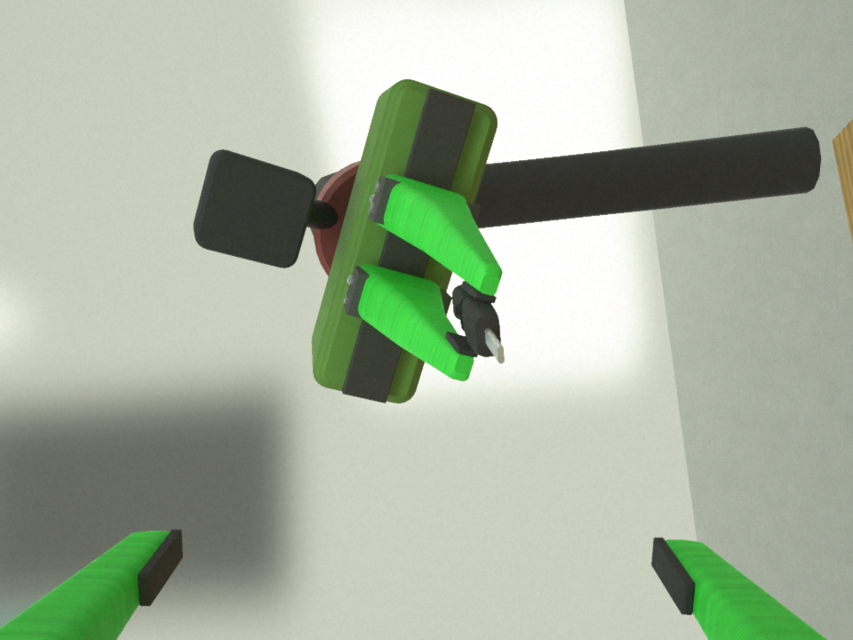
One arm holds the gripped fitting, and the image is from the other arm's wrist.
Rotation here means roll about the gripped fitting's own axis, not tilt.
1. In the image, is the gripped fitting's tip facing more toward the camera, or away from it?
toward
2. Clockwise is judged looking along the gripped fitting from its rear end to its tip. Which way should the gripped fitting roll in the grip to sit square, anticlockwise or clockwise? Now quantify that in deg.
anticlockwise, 22.7°
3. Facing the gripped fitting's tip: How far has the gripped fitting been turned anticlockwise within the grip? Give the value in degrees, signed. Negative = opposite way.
+22.7
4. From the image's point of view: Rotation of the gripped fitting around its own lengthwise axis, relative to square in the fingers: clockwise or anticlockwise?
anticlockwise
